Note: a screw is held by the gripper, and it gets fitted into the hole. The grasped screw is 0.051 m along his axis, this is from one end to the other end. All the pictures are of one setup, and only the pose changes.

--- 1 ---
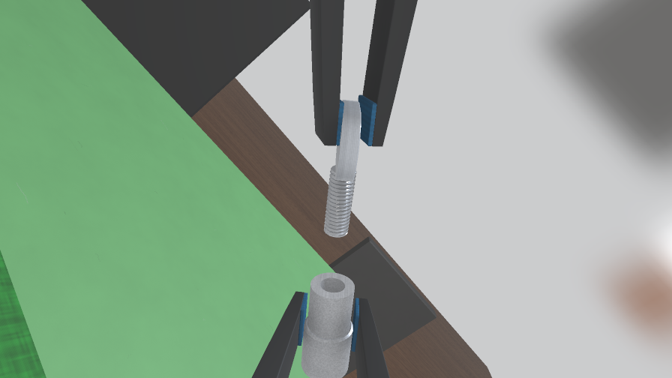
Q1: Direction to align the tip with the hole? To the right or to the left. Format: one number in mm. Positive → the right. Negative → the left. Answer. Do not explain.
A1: 1
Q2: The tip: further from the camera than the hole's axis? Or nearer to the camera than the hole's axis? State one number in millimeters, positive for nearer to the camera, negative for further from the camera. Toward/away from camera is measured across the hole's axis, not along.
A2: -4

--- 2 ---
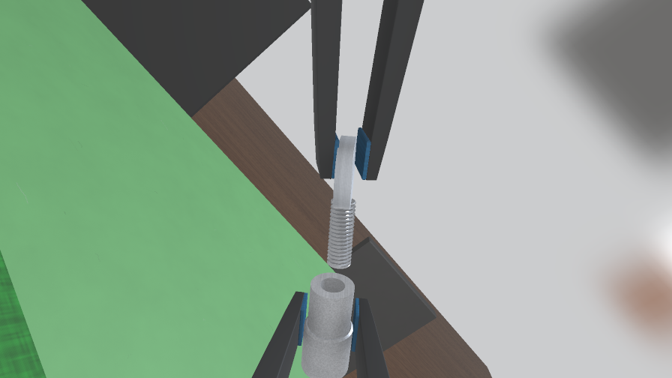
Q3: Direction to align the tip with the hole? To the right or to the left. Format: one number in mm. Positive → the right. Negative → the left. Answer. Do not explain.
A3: -2
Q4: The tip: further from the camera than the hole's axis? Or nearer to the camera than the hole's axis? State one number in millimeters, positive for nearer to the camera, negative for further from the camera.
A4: -2
